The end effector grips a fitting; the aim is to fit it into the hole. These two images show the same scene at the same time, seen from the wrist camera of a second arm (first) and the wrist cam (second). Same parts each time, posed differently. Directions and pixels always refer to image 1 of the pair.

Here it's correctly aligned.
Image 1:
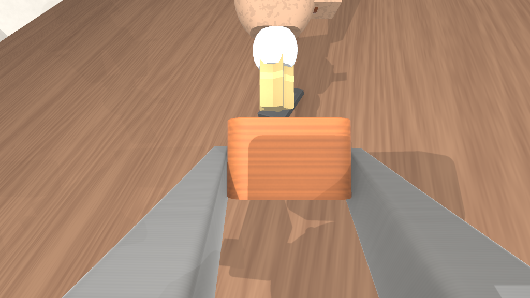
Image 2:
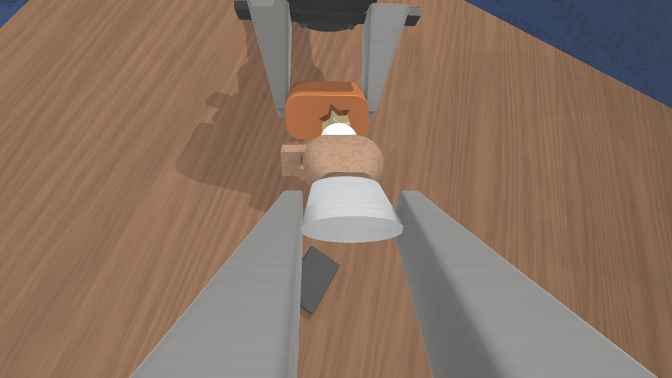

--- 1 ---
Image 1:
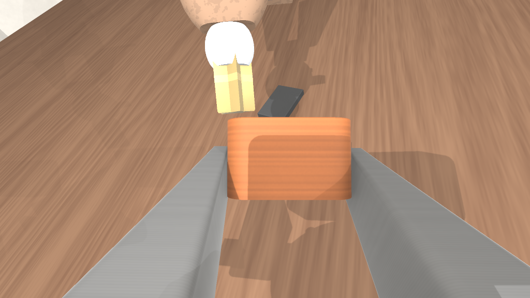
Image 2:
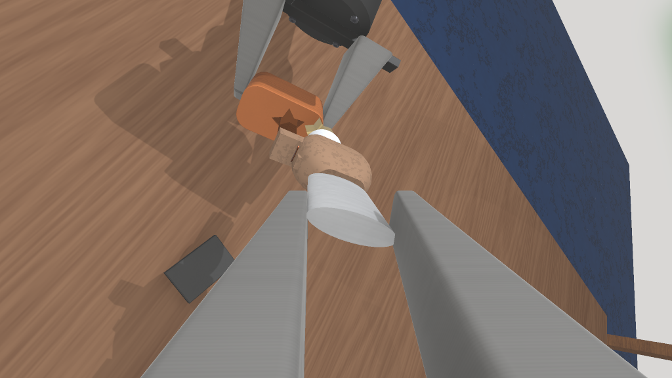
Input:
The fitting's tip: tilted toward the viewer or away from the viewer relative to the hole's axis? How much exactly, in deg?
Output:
6.9 degrees away
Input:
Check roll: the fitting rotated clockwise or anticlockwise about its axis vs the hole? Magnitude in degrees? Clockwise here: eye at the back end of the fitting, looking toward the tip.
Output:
0.6 degrees clockwise
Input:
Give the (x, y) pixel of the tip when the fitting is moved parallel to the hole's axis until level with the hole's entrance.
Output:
[235, 120]
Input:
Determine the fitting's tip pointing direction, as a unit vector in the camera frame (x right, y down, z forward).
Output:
[0.08, 0.99, 0.09]

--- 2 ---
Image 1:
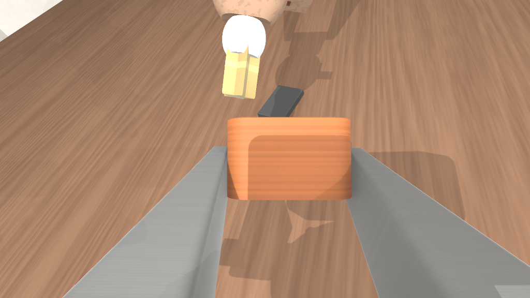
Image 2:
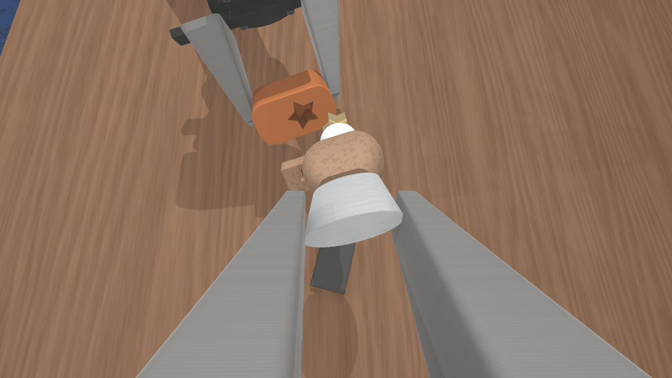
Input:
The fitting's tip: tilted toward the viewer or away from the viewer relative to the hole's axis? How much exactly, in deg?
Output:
6.5 degrees away
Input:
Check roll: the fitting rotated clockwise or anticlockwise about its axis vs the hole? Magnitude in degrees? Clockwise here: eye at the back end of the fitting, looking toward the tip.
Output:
2.2 degrees anticlockwise
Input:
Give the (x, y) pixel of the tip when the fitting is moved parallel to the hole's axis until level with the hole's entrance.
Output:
[237, 123]
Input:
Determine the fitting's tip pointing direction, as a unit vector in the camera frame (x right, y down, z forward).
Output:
[-0.13, 0.99, 0.08]
